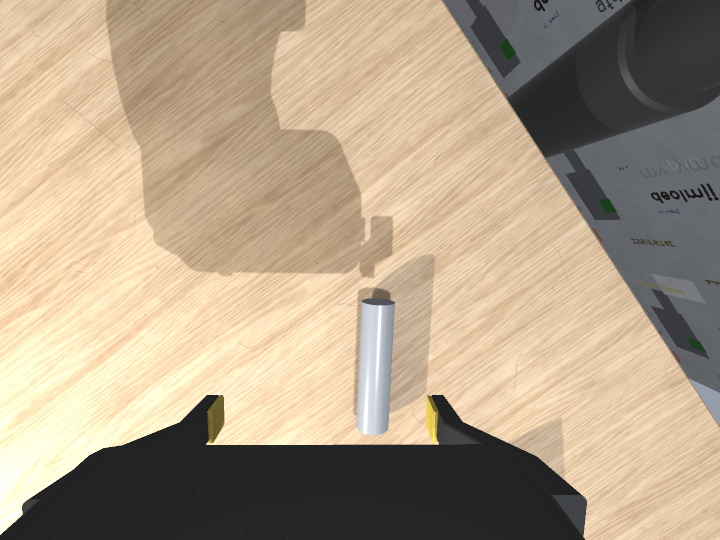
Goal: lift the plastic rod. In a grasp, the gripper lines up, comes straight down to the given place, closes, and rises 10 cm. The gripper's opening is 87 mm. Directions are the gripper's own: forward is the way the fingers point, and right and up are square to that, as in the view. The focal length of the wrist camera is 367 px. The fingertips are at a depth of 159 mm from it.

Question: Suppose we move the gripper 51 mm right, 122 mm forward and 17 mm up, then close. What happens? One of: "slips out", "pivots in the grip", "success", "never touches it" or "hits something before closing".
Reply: success

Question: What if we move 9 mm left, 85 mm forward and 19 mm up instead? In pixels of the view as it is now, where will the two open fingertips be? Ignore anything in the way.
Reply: (253, 316) and (386, 317)

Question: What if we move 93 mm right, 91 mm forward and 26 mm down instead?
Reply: (406, 378) and (530, 378)

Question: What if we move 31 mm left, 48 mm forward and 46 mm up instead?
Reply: (194, 283) and (355, 285)
